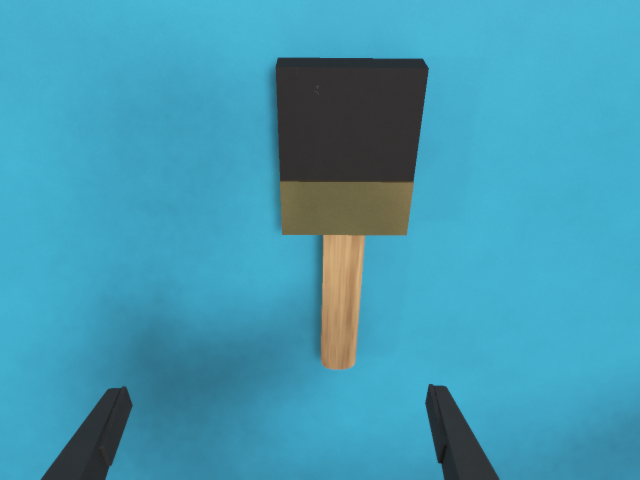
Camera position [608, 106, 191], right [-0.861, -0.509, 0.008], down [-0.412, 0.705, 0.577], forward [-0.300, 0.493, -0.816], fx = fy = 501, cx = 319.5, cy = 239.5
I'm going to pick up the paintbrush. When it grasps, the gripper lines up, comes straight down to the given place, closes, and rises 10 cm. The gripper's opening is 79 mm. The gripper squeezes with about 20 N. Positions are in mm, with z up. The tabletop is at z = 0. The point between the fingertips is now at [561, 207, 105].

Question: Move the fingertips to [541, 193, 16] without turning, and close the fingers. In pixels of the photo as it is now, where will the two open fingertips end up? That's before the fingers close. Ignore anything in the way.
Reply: [254, 212] and [446, 211]

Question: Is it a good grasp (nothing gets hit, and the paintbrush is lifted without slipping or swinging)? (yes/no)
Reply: no

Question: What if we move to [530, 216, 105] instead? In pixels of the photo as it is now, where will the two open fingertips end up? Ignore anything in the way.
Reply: [221, 446] and [490, 444]
